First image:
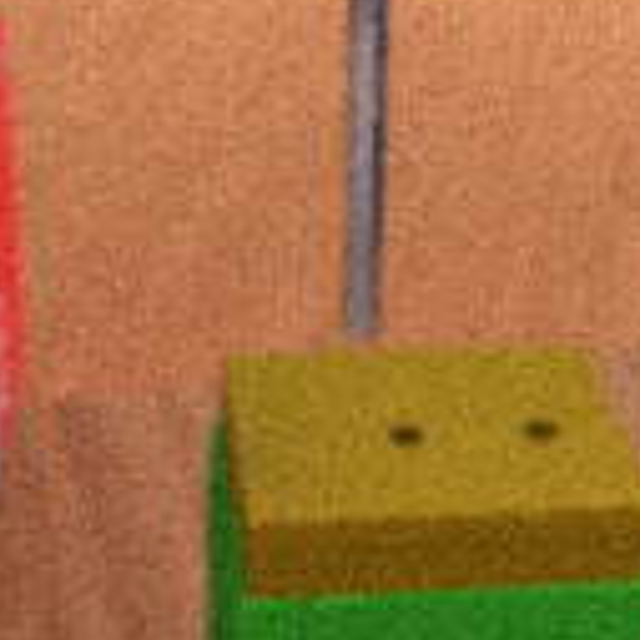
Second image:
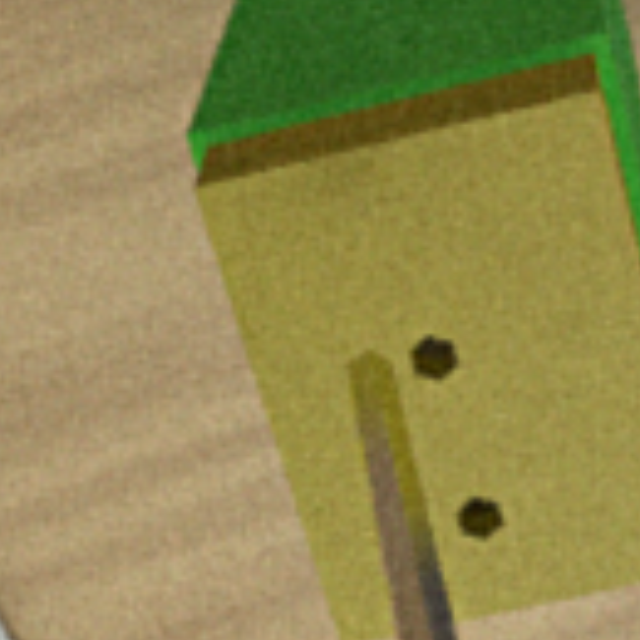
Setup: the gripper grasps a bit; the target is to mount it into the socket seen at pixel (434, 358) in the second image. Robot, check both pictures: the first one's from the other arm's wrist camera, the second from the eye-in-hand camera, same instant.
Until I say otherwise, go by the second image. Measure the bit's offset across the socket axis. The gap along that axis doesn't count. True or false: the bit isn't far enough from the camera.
True
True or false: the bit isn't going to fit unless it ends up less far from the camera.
False
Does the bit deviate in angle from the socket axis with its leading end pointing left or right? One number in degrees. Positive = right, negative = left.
-6.8
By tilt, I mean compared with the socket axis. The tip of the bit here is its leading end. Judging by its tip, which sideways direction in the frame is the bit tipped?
Left
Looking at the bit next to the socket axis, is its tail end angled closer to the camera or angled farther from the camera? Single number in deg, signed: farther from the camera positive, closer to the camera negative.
-3.6
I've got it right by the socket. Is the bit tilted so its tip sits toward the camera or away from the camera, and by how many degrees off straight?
Tip away from the camera, 3.6°
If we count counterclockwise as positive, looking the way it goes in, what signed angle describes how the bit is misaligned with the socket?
-13.2°
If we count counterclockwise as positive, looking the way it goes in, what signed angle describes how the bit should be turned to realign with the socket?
13.2°
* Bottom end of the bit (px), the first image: (361, 334)
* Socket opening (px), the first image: (406, 435)
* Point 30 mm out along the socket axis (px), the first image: (434, 116)
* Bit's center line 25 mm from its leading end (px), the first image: (367, 31)
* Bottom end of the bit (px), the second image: (369, 372)
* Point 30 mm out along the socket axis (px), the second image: (421, 588)
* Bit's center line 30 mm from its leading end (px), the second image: (418, 600)
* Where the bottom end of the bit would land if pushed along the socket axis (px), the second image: (378, 296)
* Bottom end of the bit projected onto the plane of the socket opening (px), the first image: (353, 452)
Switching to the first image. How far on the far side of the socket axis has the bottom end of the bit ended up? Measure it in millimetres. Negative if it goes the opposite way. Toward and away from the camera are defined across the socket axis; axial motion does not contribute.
-3.3
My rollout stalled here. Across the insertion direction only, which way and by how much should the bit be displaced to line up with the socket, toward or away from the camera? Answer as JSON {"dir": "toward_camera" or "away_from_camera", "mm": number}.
{"dir": "away_from_camera", "mm": 3.3}
